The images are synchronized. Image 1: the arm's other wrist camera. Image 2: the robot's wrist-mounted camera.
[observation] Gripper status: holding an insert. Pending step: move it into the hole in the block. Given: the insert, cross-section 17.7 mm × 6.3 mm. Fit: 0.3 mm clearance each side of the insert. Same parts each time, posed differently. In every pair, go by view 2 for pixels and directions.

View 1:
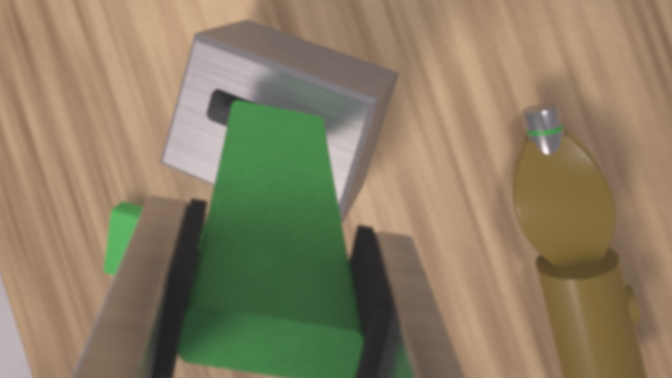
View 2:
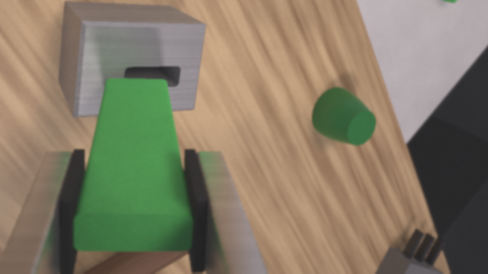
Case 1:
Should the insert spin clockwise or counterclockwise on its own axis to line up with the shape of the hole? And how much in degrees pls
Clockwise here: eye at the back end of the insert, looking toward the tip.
4° clockwise
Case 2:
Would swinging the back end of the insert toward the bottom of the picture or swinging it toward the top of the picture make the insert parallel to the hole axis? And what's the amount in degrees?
3° down
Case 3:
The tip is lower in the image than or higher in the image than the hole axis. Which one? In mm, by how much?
1.4 mm lower
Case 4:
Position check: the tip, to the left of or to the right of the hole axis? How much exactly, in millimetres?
6.4 mm left
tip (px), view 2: x=136, y=89
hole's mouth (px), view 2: x=152, y=77
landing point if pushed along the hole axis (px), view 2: x=132, y=84

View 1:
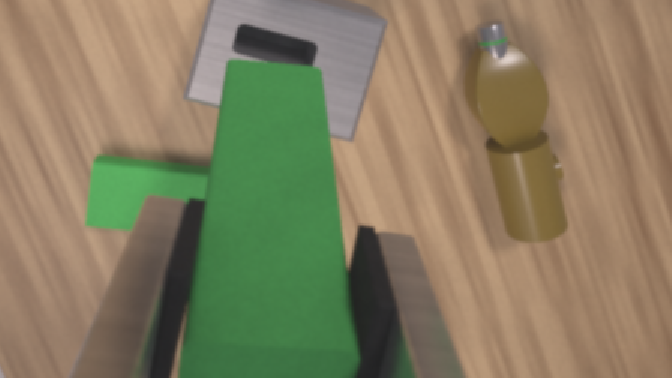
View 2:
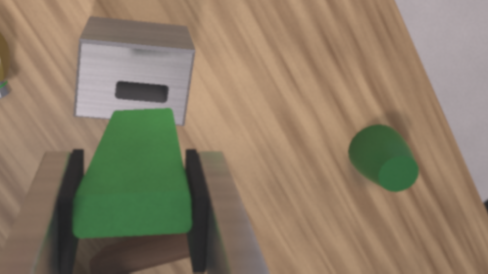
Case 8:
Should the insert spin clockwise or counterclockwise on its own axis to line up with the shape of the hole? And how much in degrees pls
9° clockwise
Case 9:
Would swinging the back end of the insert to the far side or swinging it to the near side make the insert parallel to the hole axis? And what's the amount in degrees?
16° to the far side
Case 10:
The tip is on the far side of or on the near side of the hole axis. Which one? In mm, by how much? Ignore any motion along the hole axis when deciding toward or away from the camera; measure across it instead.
1.7 mm to the near side
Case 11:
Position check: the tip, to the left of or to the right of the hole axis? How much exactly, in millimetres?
0.4 mm right
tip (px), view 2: x=142, y=119
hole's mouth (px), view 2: x=141, y=92
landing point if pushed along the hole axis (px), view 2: x=142, y=87

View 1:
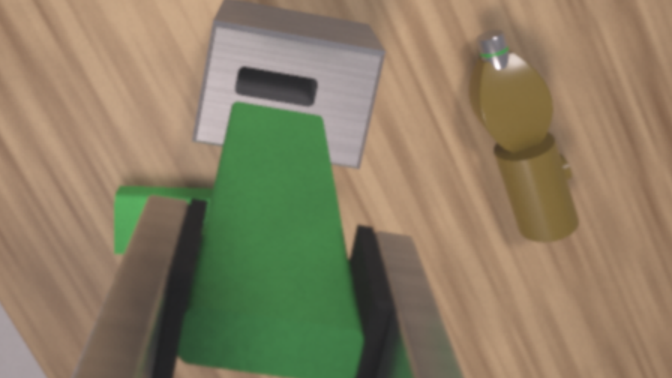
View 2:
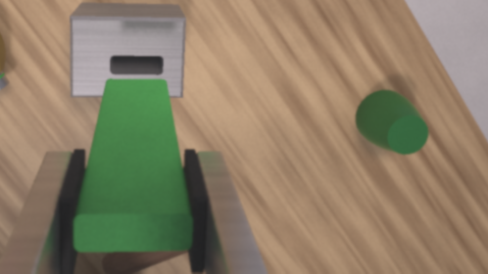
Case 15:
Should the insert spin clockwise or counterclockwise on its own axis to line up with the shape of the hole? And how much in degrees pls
0°
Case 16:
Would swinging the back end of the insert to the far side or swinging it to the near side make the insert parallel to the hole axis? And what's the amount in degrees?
0°
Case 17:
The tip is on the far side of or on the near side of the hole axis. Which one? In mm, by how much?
0.0 mm
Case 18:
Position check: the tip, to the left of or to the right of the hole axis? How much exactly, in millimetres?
0.0 mm
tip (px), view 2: x=136, y=89
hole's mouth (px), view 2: x=136, y=65
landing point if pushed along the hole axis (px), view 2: x=136, y=65

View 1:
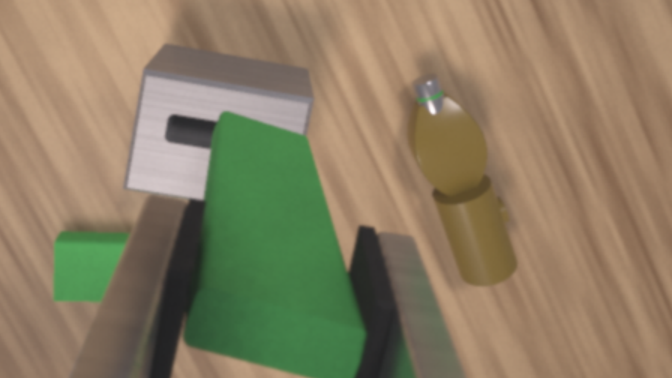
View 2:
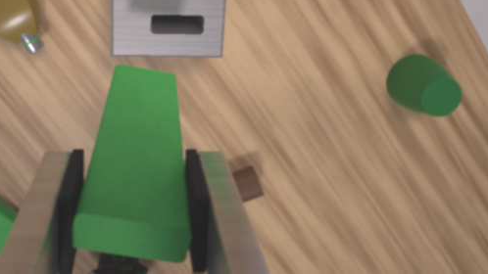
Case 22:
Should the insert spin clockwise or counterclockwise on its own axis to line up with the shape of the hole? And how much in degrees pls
9° counterclockwise
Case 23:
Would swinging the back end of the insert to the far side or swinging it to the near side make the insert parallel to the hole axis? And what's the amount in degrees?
1° to the near side
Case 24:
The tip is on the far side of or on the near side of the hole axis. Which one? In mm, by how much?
7.5 mm to the far side
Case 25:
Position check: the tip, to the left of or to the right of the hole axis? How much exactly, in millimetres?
13.0 mm left
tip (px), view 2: x=144, y=78
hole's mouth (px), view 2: x=177, y=24
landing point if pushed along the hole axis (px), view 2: x=143, y=51

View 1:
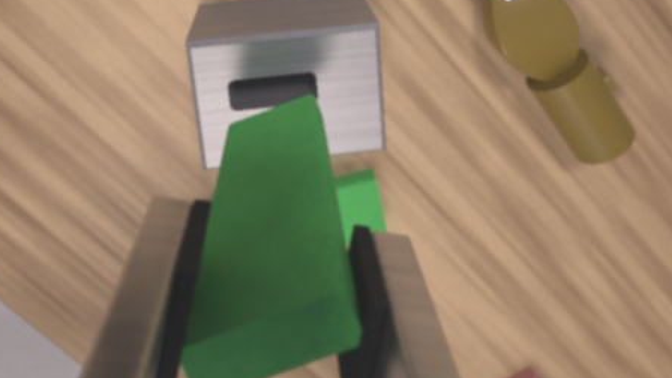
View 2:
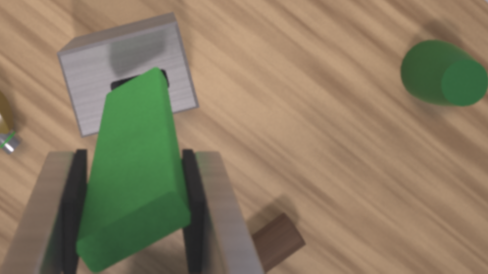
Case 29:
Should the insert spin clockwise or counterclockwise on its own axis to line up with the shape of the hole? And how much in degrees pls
15° clockwise
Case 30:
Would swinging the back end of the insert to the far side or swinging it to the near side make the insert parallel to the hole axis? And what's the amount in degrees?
4° to the near side
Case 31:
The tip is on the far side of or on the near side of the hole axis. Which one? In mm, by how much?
1.9 mm to the near side
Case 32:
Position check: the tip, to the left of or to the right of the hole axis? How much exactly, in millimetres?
0.9 mm left
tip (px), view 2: x=136, y=89
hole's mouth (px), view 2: x=139, y=85
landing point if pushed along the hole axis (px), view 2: x=137, y=79

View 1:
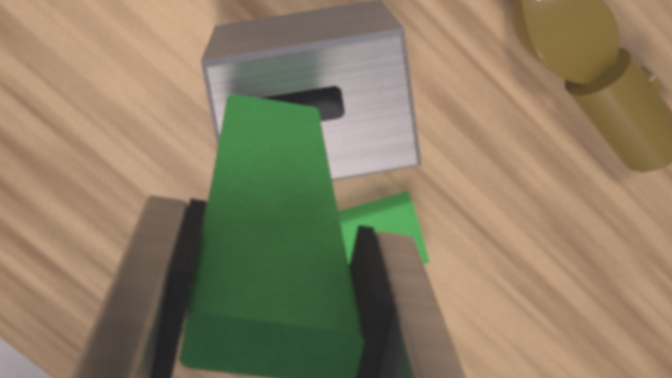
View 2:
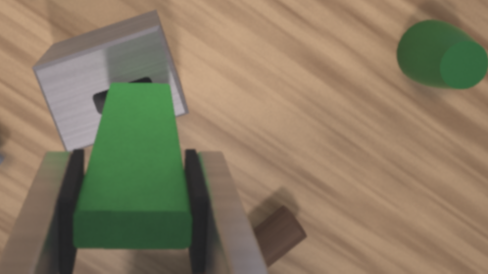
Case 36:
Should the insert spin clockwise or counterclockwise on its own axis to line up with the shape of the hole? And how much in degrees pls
20° counterclockwise
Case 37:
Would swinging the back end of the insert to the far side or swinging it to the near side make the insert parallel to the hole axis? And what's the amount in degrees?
1° to the far side
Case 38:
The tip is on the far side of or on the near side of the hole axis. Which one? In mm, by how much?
1.7 mm to the near side
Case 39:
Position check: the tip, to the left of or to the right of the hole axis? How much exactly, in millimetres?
4.6 mm right
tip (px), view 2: x=140, y=93
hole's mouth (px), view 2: x=124, y=95
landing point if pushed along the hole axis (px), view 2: x=140, y=91
